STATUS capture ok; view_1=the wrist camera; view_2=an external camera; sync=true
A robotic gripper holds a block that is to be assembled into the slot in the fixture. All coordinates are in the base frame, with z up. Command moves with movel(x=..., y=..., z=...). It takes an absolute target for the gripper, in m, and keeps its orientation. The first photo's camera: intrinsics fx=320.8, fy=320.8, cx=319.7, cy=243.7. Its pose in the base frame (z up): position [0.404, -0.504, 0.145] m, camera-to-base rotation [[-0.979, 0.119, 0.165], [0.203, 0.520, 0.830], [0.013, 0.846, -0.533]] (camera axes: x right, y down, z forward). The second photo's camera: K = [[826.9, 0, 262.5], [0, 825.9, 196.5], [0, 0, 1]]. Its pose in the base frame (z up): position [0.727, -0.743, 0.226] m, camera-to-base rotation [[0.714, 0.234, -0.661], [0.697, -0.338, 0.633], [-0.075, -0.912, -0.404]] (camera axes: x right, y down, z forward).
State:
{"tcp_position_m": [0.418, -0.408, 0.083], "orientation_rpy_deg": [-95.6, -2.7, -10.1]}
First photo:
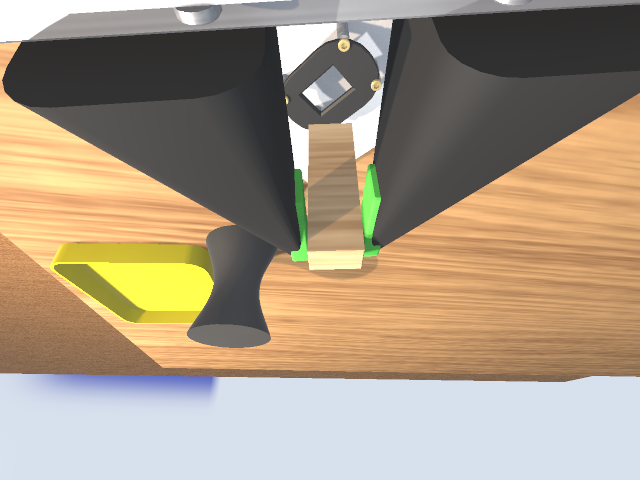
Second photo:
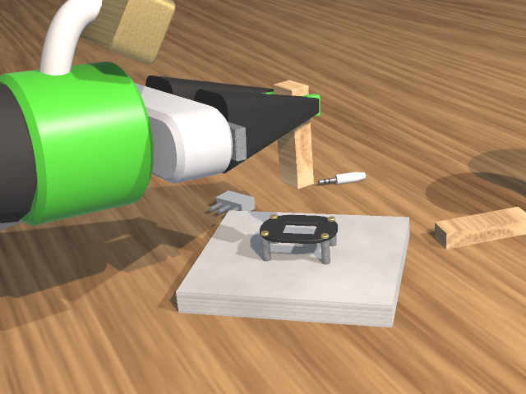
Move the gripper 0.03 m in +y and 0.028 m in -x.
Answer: movel(x=0.390, y=-0.378, z=0.083)
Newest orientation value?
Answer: [-95.6, -2.7, -10.1]
